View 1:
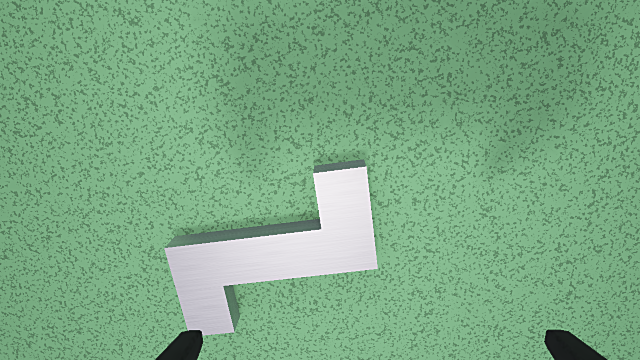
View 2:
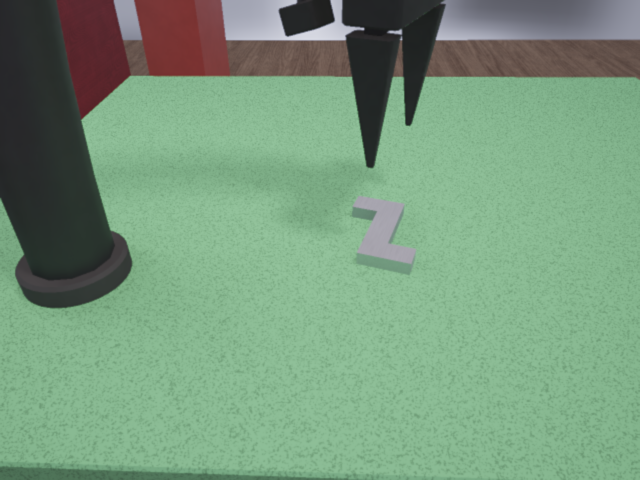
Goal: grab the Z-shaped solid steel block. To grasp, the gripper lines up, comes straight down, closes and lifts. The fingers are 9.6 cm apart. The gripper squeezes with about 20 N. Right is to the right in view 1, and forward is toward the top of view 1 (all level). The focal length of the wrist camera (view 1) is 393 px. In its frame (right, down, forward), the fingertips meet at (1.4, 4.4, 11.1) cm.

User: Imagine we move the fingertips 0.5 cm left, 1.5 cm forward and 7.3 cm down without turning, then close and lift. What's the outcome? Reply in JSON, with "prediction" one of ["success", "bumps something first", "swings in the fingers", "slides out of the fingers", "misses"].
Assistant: {"prediction": "success"}
